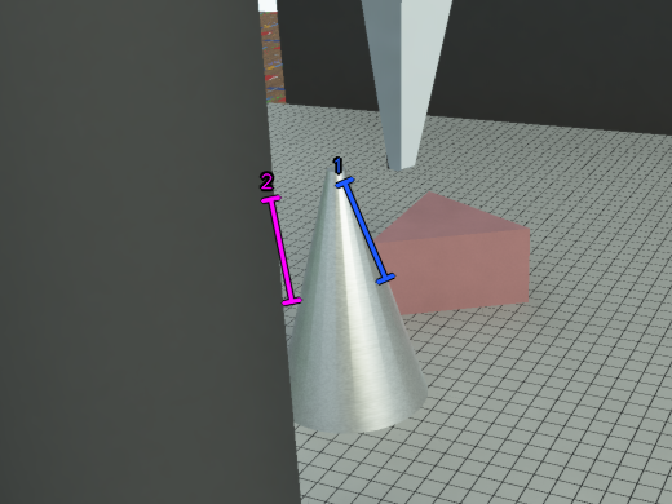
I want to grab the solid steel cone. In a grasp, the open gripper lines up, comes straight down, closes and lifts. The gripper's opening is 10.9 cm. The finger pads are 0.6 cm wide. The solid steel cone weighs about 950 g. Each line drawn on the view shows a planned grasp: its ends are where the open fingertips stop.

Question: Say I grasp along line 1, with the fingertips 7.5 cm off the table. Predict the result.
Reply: It slips out as the fingers close.
